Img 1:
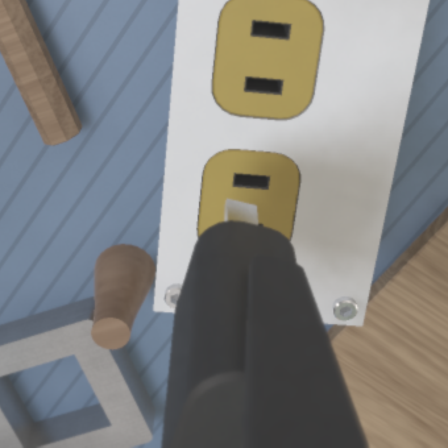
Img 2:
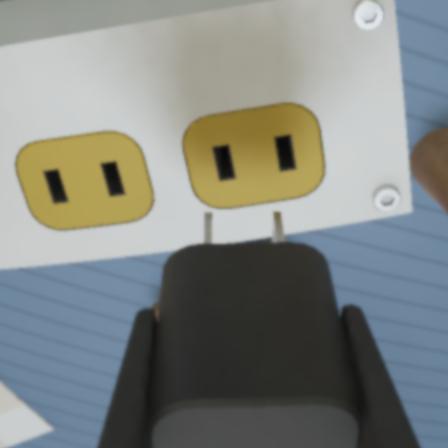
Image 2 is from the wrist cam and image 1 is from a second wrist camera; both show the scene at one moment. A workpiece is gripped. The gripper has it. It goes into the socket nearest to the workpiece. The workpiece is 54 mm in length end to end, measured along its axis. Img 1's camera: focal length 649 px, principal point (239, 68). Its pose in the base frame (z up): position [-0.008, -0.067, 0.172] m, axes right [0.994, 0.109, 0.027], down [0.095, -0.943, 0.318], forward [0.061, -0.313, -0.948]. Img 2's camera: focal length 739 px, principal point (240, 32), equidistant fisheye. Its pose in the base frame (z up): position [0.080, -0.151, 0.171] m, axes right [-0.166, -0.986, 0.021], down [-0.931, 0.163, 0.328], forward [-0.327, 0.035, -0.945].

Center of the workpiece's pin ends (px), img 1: (232, 230)
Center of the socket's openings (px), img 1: (248, 205)
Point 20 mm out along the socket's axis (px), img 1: (252, 256)
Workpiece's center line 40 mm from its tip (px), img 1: (236, 380)
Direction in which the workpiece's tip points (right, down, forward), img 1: [-0.03, -0.33, 0.95]
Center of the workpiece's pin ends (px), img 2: (242, 224)
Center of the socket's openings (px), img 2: (254, 158)
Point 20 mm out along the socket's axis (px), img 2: (259, 211)
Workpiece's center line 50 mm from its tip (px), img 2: (254, 427)
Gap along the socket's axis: 16.8 mm
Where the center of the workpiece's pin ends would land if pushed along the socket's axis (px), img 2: (240, 179)
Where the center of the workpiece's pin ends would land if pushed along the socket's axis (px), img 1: (230, 190)
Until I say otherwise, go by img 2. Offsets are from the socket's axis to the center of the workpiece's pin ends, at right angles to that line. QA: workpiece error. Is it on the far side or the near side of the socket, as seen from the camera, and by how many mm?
Far side, 4.8 mm
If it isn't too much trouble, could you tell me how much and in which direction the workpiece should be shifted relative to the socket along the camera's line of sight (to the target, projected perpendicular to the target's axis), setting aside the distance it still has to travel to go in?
4.8 mm toward the camera
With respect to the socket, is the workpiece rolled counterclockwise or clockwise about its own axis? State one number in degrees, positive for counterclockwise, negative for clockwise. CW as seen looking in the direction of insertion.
-10
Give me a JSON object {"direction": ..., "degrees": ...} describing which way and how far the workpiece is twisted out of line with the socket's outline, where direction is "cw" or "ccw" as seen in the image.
{"direction": "cw", "degrees": 10}
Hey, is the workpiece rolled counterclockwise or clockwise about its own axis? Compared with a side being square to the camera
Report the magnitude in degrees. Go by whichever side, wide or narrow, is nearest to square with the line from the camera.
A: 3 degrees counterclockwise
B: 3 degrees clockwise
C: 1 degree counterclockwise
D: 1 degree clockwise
B
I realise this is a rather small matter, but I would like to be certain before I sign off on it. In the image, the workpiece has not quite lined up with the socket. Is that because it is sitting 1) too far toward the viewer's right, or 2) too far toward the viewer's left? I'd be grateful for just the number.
2
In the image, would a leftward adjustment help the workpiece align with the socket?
No
